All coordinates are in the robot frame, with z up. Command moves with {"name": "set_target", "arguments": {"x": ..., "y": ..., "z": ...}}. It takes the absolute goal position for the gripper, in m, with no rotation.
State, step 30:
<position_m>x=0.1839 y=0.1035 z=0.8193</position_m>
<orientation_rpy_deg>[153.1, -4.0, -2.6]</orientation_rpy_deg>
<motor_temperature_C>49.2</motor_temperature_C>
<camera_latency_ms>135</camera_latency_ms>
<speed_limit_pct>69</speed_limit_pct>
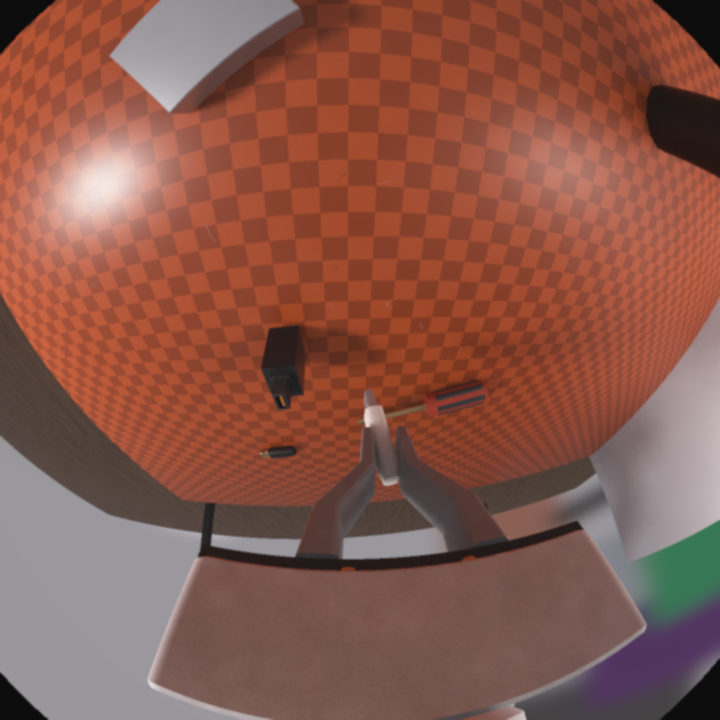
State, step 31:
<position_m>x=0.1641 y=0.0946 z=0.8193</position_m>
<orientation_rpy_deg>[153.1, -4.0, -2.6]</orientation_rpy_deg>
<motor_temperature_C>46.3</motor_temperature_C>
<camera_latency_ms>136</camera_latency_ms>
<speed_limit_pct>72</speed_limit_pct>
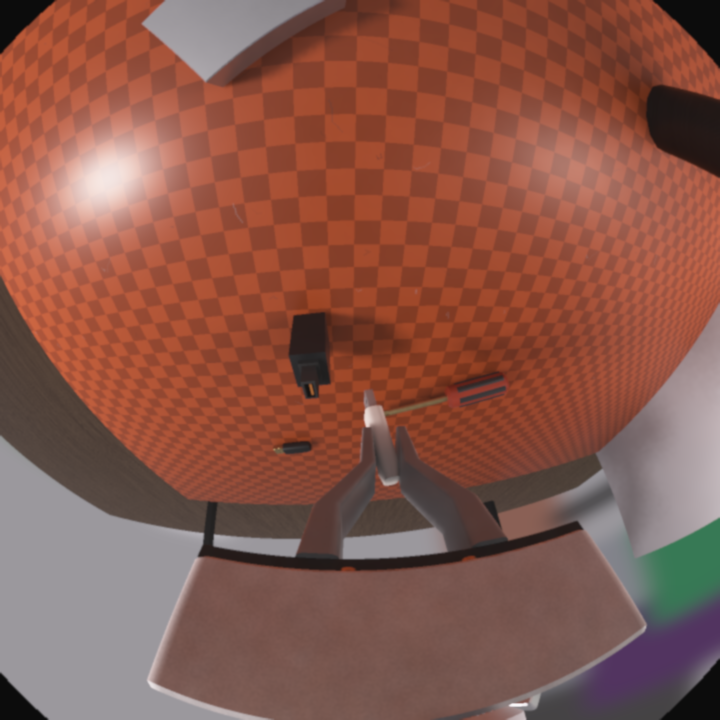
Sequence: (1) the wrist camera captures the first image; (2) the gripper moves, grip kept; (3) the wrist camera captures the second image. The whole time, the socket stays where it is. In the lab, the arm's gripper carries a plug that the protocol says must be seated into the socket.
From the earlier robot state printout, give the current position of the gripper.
x=0.1641 y=0.0946 z=0.8193

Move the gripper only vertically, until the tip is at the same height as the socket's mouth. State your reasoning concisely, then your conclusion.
Now at x=0.1641 y=0.0946 z=0.8193
Move by x=0.0000 y=0.0000 z=-0.0074
x: 0.1641 + 0.0000 = 0.1641
y: 0.0946 + 0.0000 = 0.0946
z: 0.8193 - 0.0074 = 0.8119
Answer: {"name": "set_target", "arguments": {"x": 0.1641, "y": 0.0946, "z": 0.8119}}

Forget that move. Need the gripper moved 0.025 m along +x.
{"name": "set_target", "arguments": {"x": 0.1891, "y": 0.0946, "z": 0.8193}}
